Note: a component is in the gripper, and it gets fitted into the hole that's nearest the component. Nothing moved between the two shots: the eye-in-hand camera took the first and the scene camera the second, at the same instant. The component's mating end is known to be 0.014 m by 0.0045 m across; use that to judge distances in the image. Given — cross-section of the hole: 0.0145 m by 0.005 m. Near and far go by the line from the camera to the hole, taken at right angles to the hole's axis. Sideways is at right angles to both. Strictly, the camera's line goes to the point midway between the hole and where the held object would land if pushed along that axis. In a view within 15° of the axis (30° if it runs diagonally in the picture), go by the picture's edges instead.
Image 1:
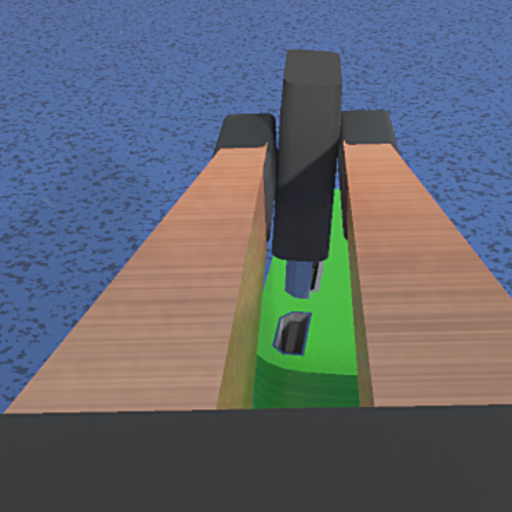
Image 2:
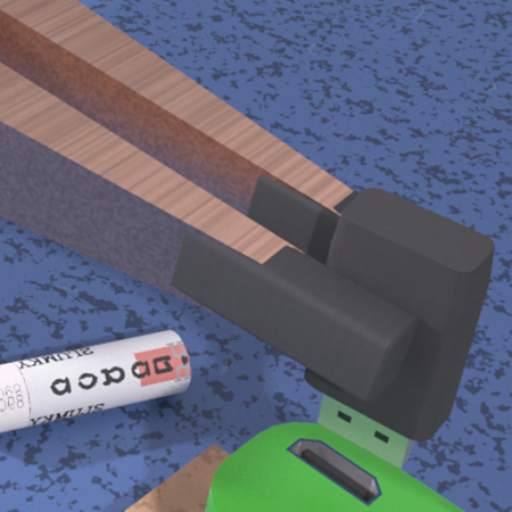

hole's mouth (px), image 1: (292, 332)
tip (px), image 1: (297, 279)
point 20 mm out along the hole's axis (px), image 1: (292, 234)
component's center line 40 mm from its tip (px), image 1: (312, 71)
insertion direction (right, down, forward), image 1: [-0.01, 0.92, 0.39]
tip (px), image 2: (365, 438)
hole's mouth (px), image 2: (337, 468)
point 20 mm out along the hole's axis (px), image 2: (365, 374)
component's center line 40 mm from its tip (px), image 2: (416, 233)
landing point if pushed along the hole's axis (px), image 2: (351, 481)
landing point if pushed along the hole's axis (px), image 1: (296, 324)
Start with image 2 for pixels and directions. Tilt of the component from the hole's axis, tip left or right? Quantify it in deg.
right, 2°
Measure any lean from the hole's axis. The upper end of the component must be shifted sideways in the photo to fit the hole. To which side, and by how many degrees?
Right, 2°
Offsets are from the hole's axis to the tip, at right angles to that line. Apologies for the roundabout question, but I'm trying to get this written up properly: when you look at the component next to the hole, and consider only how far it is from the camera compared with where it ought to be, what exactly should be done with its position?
Move it farther from the camera
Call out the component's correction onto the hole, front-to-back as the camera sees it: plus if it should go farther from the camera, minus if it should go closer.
+1.7 mm
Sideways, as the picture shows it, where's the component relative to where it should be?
Too far right
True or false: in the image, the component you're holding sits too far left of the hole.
False
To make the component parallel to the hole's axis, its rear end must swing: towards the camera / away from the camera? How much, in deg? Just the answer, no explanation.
away, 3°
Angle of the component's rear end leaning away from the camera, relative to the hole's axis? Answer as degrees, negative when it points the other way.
-3
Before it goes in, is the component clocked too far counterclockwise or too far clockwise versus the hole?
counterclockwise
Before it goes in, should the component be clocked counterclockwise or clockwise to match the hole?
clockwise
